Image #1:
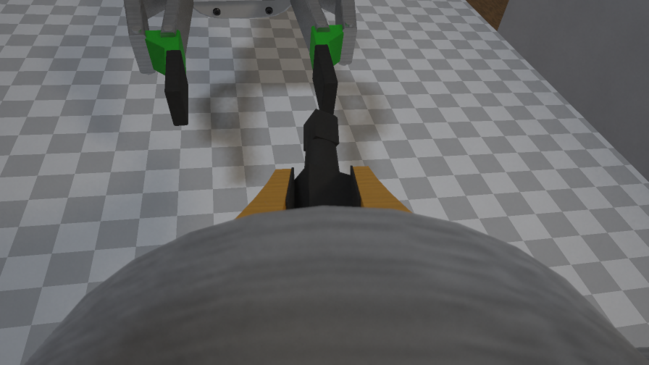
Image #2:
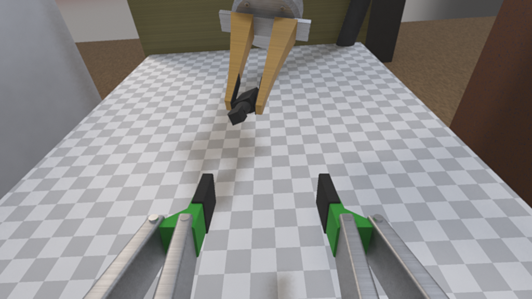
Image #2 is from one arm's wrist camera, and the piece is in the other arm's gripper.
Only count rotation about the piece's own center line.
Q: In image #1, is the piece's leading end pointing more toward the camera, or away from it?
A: Away

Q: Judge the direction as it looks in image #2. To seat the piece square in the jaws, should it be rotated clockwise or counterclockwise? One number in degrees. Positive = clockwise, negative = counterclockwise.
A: 29.4

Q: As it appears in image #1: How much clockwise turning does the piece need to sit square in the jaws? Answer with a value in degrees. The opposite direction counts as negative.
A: -29.4
